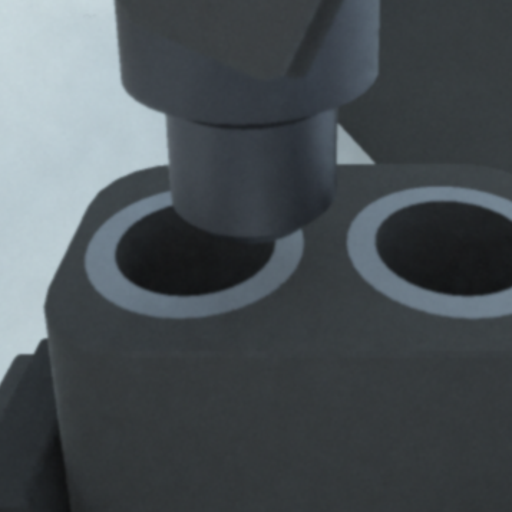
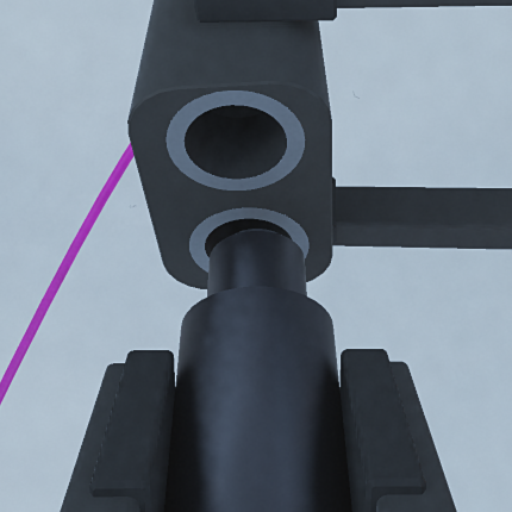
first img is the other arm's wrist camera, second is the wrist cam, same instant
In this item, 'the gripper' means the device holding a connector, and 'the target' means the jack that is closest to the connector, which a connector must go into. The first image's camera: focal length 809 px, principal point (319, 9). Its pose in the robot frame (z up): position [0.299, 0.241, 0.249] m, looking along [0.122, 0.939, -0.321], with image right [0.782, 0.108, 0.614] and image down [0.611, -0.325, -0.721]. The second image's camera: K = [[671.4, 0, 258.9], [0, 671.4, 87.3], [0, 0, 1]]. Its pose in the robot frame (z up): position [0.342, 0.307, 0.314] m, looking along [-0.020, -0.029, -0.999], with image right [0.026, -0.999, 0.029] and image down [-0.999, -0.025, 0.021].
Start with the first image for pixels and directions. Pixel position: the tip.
(255, 209)
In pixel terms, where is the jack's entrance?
(196, 244)
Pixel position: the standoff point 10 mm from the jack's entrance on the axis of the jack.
(190, 149)
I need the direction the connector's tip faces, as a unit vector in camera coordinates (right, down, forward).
[0.00, 0.94, 0.33]
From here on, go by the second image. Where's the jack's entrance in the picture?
(249, 247)
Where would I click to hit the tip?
(256, 249)
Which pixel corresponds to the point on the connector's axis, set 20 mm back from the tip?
(257, 371)
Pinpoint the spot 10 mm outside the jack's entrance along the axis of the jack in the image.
(248, 299)
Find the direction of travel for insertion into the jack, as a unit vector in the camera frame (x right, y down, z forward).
[-0.01, -0.63, 0.77]
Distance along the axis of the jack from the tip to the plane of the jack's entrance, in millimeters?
5 mm
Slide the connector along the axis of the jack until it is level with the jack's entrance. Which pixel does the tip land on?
(256, 224)
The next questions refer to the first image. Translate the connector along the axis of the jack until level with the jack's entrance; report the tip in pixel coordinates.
(256, 255)
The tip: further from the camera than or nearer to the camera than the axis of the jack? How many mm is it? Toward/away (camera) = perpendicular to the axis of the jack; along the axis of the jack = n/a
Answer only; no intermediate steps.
2 mm nearer
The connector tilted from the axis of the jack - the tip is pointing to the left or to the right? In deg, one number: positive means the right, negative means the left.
0.0
